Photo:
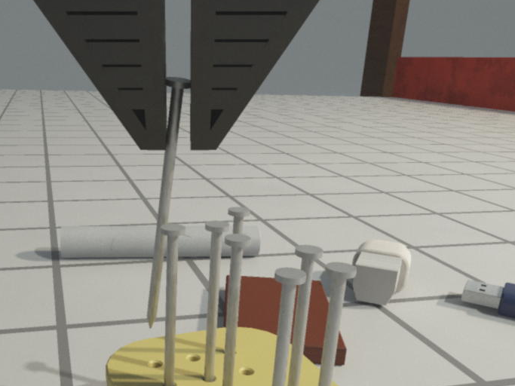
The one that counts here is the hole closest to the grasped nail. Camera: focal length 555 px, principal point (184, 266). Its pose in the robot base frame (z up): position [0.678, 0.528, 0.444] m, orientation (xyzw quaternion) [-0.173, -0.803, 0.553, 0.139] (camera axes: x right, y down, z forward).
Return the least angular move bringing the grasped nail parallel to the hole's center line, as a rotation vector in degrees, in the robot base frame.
[9, 1, 0]
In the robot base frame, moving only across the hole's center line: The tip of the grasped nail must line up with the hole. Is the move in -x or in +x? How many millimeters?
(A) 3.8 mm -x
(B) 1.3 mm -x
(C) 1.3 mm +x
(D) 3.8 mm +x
B
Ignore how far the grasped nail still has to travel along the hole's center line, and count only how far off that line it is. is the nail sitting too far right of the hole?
no
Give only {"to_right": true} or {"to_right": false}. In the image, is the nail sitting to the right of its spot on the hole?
{"to_right": false}
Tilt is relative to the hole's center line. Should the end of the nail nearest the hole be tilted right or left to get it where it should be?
right
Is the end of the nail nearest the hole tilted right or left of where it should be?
left
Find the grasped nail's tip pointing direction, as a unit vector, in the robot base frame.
[0.02, -0.16, -0.99]
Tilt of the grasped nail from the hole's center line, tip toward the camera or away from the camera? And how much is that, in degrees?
8° away
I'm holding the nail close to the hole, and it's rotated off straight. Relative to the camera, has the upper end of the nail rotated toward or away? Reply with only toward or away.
toward
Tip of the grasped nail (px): (150, 328)
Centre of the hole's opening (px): (155, 363)
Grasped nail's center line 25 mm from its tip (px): (162, 219)
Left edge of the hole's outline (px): (149, 363)
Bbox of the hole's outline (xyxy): [149, 360, 161, 366]
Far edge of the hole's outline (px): (155, 360)
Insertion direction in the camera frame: [-0.03, 0.94, 0.35]
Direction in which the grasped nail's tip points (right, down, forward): [-0.12, 0.87, 0.47]
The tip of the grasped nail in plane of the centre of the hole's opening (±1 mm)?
No
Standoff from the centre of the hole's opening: 8.8 mm
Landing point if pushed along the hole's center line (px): (149, 365)
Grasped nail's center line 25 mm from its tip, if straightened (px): (151, 212)
